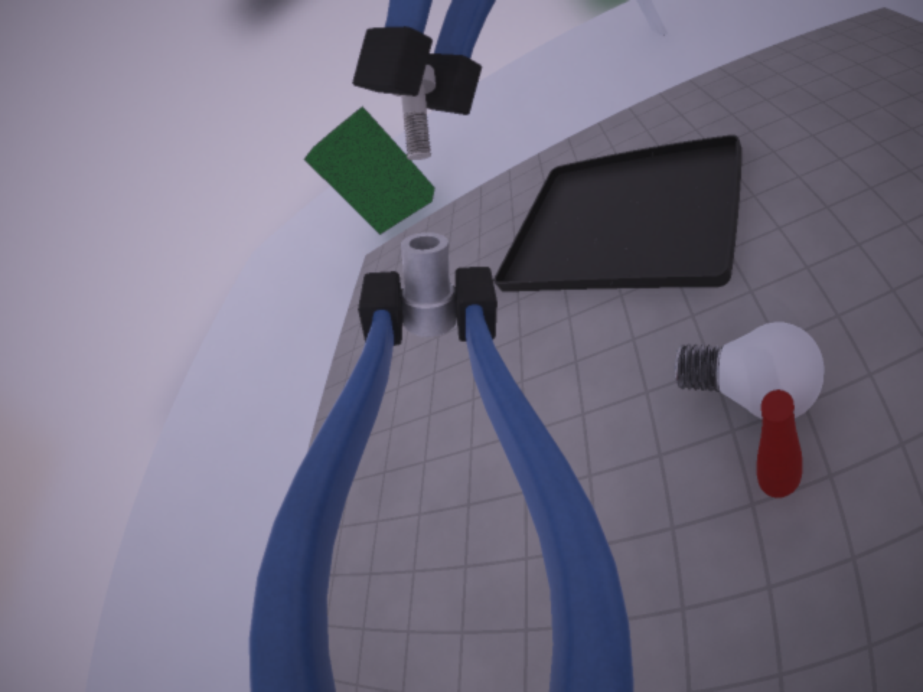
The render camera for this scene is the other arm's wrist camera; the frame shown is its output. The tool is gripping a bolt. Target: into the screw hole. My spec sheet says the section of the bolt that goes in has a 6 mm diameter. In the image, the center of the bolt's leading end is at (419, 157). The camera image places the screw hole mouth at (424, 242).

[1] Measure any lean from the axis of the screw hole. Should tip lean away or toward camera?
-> away

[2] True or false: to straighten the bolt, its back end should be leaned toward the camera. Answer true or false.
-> true

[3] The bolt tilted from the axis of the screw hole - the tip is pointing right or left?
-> right

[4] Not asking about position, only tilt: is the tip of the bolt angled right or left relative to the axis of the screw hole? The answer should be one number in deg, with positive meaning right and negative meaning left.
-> 2

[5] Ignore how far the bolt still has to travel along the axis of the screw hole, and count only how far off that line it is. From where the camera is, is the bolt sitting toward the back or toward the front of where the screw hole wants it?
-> back

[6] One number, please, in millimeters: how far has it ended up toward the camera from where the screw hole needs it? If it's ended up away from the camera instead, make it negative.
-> -7 mm

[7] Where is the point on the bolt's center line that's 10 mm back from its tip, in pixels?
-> (415, 118)

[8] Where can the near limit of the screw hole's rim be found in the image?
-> (424, 249)

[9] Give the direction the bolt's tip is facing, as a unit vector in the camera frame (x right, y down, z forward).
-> [0.11, 0.98, 0.16]

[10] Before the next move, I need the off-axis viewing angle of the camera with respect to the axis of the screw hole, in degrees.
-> 64°

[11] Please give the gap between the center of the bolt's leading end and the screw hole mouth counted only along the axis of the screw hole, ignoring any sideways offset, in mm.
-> 20 mm

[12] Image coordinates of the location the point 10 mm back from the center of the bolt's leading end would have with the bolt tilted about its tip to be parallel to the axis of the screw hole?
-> (417, 116)

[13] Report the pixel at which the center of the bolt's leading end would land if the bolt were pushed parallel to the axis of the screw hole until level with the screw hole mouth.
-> (424, 230)

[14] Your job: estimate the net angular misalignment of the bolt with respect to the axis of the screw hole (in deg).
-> 31°
